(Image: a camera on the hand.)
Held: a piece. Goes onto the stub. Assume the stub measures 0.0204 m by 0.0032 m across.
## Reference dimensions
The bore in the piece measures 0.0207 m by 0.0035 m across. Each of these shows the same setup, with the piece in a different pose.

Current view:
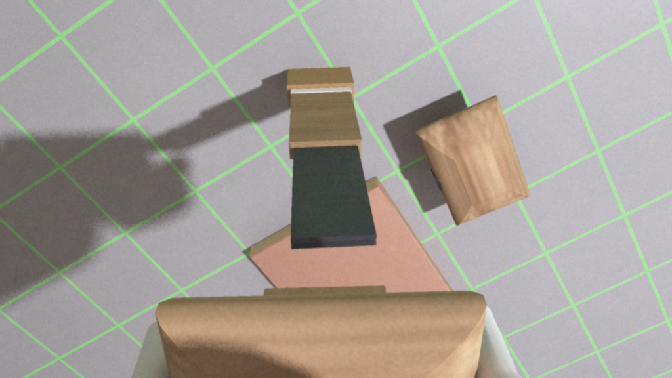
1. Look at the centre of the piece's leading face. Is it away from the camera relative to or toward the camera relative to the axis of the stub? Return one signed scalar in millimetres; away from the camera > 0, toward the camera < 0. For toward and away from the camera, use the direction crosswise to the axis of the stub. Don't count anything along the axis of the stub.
+0.4

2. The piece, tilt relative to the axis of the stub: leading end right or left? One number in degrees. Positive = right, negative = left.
+2

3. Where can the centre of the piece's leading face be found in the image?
[325, 300]

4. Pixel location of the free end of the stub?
[334, 243]

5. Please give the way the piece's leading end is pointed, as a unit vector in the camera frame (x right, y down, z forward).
[-0.01, -0.49, 0.87]

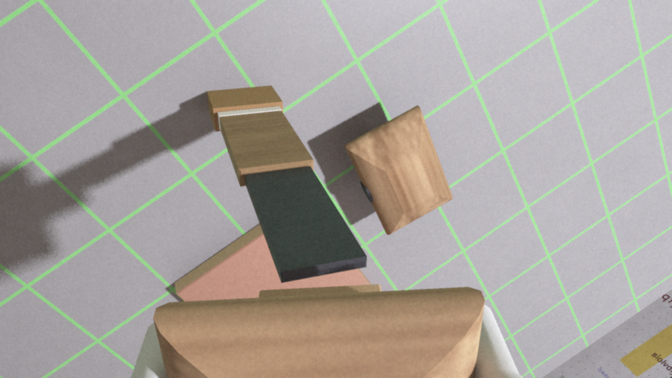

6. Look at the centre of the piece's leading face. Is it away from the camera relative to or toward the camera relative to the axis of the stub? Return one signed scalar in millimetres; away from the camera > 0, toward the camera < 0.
-3.2

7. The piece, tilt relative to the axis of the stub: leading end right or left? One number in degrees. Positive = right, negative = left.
+14

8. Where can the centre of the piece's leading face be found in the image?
[320, 300]

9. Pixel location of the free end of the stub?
[325, 271]

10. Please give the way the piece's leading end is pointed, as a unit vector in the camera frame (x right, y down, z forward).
[-0.06, -0.49, 0.87]
